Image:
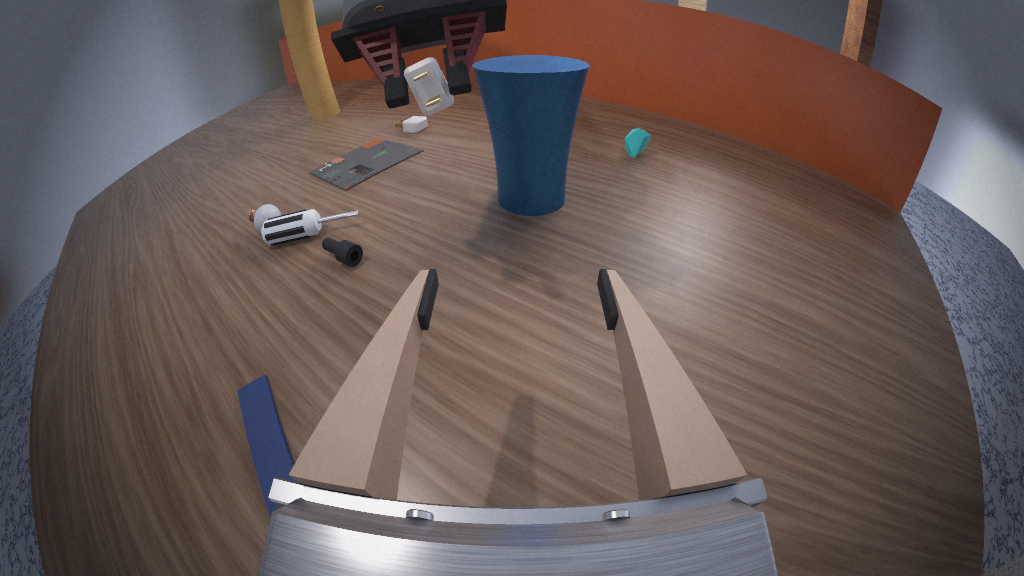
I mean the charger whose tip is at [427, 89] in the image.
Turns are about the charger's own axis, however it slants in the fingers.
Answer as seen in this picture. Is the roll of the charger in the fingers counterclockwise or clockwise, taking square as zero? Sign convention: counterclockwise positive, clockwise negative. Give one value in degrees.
+15

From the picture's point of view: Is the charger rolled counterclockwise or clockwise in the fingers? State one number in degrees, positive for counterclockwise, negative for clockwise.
+15

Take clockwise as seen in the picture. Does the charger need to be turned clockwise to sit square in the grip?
yes

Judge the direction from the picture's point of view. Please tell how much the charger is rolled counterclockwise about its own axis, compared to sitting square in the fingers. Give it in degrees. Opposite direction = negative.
+15
